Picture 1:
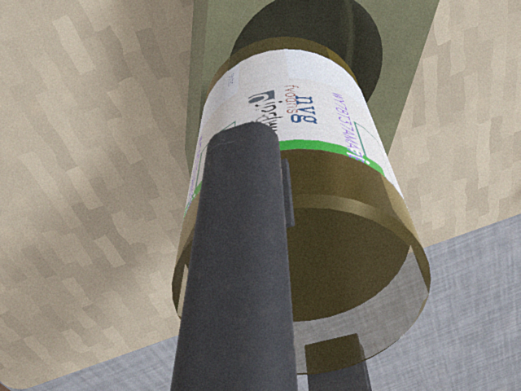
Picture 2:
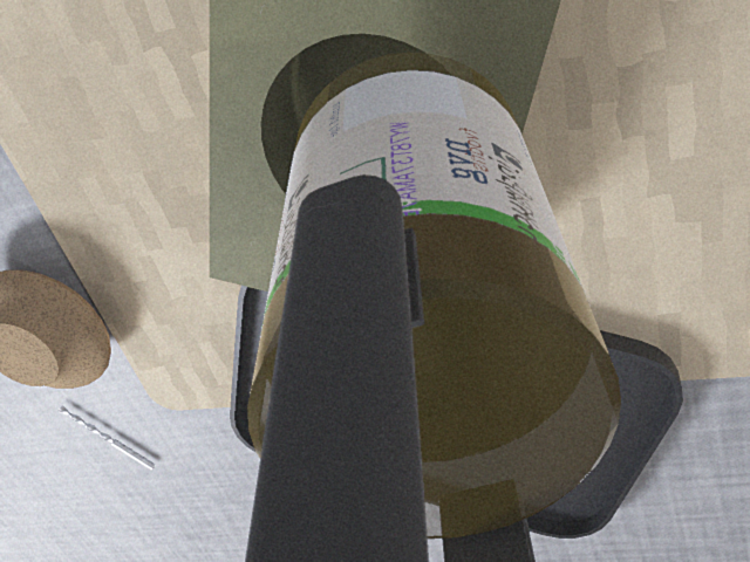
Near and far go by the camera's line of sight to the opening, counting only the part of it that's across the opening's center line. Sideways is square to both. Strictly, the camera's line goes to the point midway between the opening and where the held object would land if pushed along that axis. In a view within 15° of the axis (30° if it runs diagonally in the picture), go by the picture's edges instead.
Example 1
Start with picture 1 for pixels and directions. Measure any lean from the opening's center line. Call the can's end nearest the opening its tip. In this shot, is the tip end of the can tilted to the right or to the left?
It's tilted to the right.
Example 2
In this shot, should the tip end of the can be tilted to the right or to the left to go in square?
It should be tilted to the left.
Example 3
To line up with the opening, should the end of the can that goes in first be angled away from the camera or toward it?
toward
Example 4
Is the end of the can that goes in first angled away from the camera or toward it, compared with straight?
away
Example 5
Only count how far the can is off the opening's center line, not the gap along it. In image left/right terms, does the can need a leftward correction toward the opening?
No
